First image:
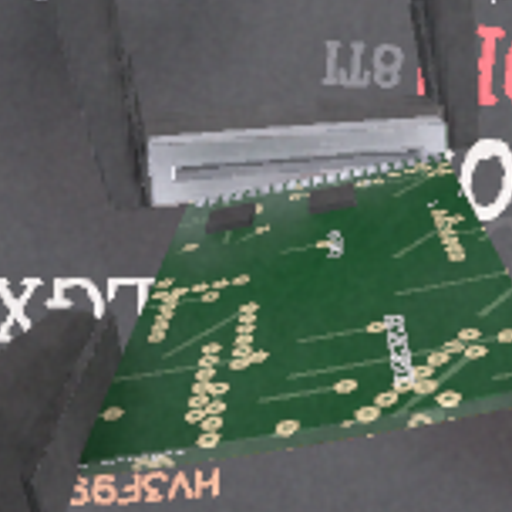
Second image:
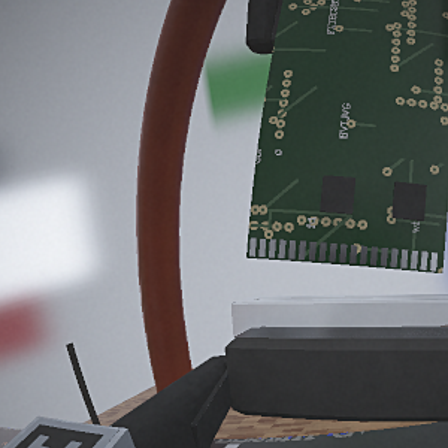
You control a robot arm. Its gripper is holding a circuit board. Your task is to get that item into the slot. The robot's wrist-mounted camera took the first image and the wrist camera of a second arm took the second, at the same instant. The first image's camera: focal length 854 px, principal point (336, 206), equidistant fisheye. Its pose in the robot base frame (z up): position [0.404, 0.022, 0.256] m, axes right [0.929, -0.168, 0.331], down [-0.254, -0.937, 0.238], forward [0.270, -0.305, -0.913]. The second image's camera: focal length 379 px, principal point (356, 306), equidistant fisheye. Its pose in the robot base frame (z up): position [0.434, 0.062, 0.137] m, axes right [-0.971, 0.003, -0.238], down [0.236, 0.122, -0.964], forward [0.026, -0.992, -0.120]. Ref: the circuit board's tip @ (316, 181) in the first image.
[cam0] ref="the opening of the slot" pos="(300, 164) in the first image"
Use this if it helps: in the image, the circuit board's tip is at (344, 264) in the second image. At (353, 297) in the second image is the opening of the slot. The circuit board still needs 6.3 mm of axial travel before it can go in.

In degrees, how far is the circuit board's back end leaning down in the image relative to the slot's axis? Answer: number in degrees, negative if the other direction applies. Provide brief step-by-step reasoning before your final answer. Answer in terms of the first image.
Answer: Tip at (316, 181)
50 mm back along its center line: (315, 333)
If it were straight, that would be at (369, 307)
The difference has a component of 24.8 px down in the image
At about 9.7 px/mm, that's 24.8 / 9.7 = 2.6 mm
Its back end leans asin(2.6 / 50) = 3° that way, so its tip points up in the image
Answer: 3
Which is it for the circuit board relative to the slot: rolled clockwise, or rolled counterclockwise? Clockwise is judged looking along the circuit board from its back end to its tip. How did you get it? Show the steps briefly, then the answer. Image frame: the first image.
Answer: Across its tip, its midline runs from (191, 205) to (443, 157)
Matched to the slot, that would run from (188, 188) to (445, 175)
So it's rolled about 8° counterclockwise
Answer: Counterclockwise
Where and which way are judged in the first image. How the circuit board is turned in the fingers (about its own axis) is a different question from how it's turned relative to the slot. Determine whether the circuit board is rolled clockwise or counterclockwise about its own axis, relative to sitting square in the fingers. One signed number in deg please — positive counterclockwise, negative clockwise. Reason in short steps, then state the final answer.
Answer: Across its tip, its midline runs from (191, 205) to (443, 157)
Square in the fingers, that would run from (188, 188) to (445, 175)
So it's rolled about 8° counterclockwise
Answer: 8
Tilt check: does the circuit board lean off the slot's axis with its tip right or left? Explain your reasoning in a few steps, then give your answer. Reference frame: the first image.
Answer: Tip at (316, 181)
50 mm back along its center line: (315, 333)
If it were straight, that would be at (369, 307)
The difference has a component of 53.4 px left
At about 10.42 px/mm, that's 53.4 / 10.42 = 5.1 mm
Its back end leans asin(5.1 / 50) = 6° that way, so its tip points right
Answer: Right
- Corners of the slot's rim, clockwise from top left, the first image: (174, 168), (423, 149), (423, 161), (175, 180)
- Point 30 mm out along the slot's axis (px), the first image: (320, 218)
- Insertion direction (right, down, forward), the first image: [-0.12, -0.27, 0.96]
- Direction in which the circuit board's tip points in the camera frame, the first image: [-0.02, -0.32, 0.95]
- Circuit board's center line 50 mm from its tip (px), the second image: (364, 41)
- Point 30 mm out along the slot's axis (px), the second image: (349, 145)
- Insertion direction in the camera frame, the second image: [0.03, 0.99, 0.14]
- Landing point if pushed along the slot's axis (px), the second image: (345, 296)
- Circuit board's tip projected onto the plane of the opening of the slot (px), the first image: (312, 172)
